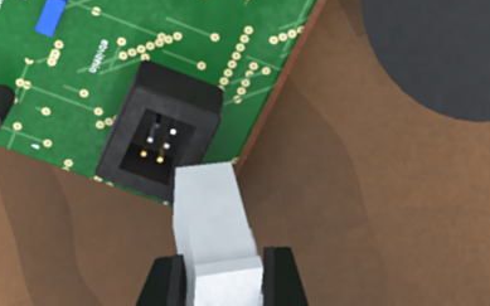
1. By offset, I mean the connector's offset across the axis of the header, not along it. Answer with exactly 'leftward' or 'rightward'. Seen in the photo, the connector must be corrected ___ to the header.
leftward

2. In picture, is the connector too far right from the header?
Yes

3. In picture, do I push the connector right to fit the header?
No

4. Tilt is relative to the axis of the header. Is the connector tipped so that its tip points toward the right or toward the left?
Its tip points toward the left.

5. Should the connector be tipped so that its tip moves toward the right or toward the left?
Its tip should move toward the right.

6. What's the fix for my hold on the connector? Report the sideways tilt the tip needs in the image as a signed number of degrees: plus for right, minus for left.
15°

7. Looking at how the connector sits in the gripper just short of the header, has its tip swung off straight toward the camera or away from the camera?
Its tip has swung 8° toward the camera.

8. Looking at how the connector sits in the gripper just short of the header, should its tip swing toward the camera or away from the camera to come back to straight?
Its tip should swing 8° away from the camera.

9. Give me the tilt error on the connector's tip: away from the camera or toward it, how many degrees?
Toward the camera, 8°

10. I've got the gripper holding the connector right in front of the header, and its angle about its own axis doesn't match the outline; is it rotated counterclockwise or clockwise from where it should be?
It's rotated 20° counterclockwise from where it should be.

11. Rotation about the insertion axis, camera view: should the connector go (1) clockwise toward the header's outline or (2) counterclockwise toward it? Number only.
1

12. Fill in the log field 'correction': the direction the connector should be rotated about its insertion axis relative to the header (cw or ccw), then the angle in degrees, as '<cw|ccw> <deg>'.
cw 20
